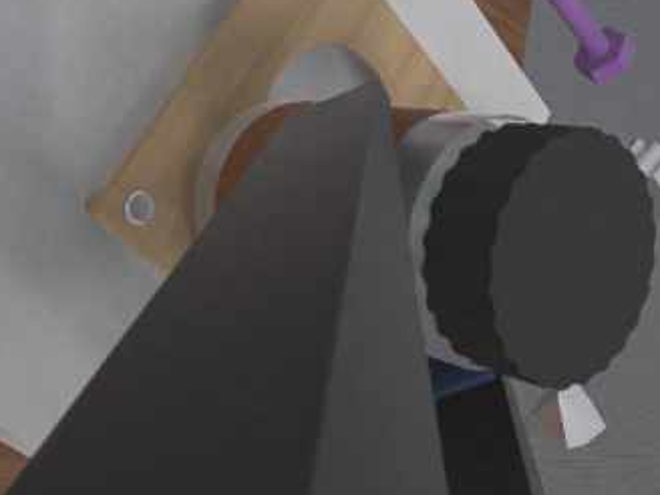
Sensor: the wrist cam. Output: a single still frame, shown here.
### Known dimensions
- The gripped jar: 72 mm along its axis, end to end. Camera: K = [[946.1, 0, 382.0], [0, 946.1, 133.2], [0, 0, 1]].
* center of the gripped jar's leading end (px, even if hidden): (274, 195)
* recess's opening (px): (338, 132)
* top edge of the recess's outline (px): (341, 43)
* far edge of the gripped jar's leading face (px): (342, 196)
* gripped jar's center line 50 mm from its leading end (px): (462, 234)
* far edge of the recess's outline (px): (399, 136)
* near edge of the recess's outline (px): (269, 128)
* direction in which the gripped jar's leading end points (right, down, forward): [-0.65, -0.07, 0.76]
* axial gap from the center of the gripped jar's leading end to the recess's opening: 6 mm
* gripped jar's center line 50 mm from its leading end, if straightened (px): (485, 209)
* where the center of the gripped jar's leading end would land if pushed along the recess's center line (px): (253, 194)

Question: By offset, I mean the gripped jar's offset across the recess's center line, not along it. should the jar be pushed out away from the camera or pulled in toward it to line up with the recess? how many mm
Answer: pushed out away from the camera, 23 mm

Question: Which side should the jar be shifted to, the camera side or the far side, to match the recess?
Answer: The far side, 23 mm.

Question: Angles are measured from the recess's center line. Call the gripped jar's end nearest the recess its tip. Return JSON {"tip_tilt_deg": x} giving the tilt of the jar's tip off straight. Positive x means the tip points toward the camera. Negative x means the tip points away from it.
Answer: {"tip_tilt_deg": -6}

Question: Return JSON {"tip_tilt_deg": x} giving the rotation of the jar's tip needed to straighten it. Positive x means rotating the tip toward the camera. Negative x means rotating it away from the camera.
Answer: {"tip_tilt_deg": 6}

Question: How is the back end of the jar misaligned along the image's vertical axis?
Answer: Tilted down

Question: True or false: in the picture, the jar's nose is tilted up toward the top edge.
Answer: True
